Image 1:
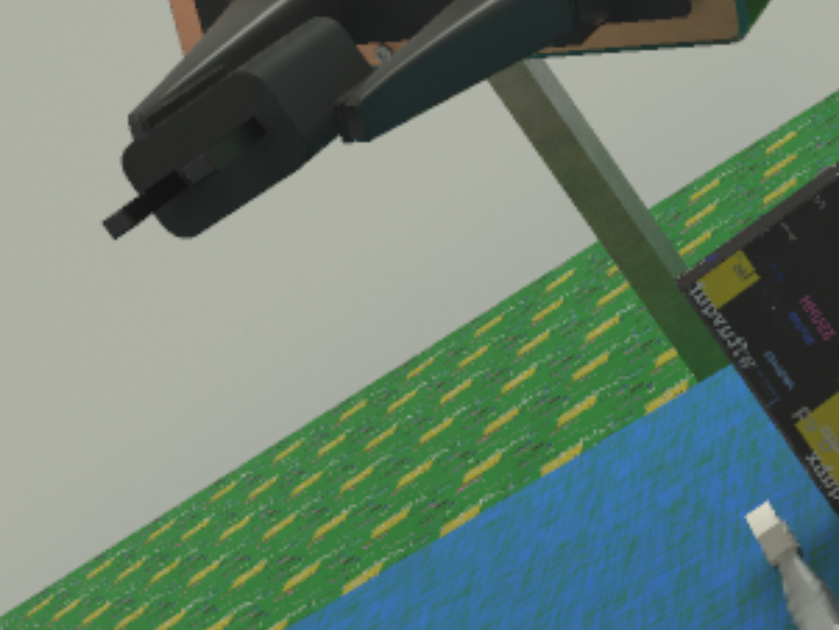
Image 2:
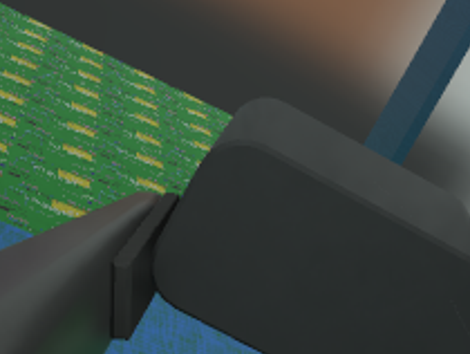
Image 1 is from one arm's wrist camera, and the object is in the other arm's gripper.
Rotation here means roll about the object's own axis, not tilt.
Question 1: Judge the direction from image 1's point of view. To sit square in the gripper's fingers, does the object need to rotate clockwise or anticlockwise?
Clockwise

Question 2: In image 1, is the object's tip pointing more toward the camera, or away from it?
Toward
